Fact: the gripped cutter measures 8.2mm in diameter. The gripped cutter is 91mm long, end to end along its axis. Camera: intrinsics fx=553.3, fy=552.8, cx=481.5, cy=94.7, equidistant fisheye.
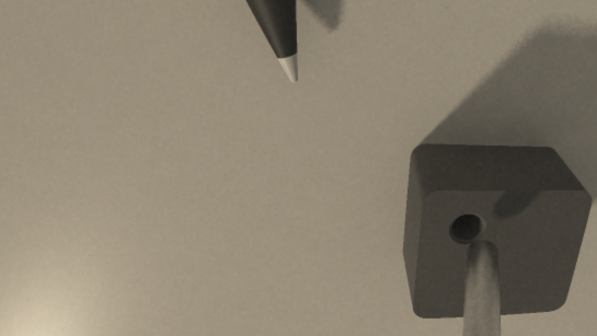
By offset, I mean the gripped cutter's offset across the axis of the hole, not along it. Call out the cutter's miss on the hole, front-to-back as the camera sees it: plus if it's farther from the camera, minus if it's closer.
+3.5 mm

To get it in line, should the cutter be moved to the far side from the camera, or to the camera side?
To the camera side, 3.5 mm.

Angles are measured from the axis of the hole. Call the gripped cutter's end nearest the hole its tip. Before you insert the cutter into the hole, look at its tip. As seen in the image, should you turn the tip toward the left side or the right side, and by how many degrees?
The left side, 12 degrees

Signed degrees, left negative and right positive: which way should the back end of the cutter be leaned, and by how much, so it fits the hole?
+12°

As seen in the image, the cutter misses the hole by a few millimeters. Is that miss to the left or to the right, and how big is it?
To the right, 1.6 mm

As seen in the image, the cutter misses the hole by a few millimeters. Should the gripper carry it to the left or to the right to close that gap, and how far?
To the left, 1.6 mm
